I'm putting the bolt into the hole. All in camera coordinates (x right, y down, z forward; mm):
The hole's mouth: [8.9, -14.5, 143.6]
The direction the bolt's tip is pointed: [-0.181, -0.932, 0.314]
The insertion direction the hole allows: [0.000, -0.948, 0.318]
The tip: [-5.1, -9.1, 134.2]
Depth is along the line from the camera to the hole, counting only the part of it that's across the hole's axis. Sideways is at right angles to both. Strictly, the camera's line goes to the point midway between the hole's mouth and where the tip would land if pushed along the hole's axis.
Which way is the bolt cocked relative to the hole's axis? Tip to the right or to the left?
Left
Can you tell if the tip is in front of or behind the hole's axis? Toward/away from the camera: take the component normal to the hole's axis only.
In front
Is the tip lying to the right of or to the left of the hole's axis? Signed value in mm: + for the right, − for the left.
-13.8
